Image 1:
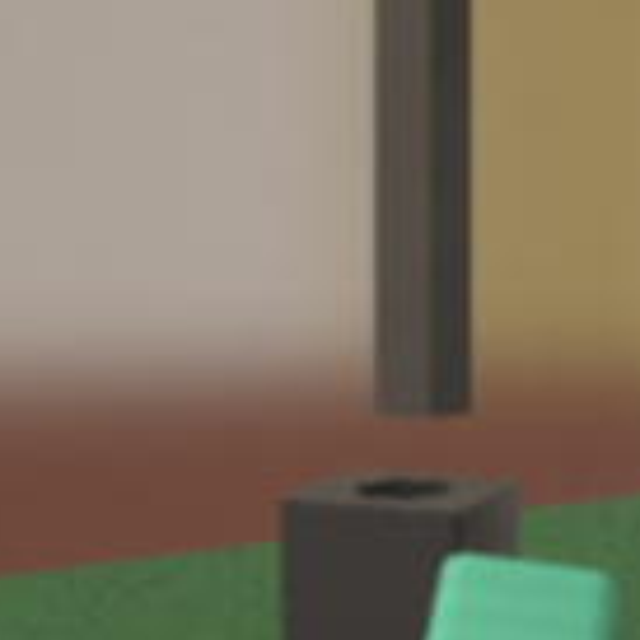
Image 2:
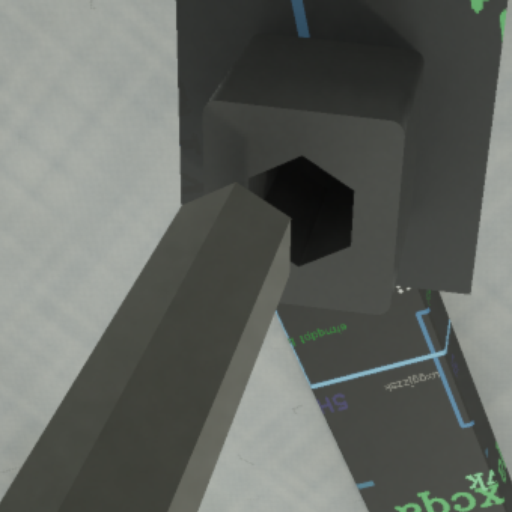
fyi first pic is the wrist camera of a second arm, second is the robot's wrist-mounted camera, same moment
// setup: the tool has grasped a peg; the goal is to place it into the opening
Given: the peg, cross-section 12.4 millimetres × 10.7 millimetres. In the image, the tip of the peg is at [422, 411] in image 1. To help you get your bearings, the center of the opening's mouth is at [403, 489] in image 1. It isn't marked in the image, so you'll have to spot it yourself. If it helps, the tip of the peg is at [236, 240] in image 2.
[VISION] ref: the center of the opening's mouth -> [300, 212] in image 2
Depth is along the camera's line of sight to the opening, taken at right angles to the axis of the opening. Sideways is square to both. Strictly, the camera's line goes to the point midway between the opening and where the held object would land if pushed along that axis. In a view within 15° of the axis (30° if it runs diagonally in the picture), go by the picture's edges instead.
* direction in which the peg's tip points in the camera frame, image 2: [0.10, -0.55, 0.83]
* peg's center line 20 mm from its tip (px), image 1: [422, 241]
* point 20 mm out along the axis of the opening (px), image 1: [403, 315]
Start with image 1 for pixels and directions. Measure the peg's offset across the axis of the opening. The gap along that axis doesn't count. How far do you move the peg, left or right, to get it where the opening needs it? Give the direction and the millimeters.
2 mm left
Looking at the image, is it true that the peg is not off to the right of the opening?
No
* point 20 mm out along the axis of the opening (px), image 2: [262, 305]
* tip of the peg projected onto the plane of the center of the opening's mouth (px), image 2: [253, 205]
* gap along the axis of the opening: 8 mm
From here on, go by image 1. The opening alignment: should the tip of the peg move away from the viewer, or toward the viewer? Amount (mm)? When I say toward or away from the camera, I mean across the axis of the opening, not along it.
4 mm toward
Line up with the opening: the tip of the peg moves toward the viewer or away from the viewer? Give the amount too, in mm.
4 mm toward
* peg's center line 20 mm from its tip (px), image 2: [185, 344]
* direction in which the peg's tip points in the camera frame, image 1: [0.00, 1.00, 0.04]
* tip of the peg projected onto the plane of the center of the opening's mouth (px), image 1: [422, 481]
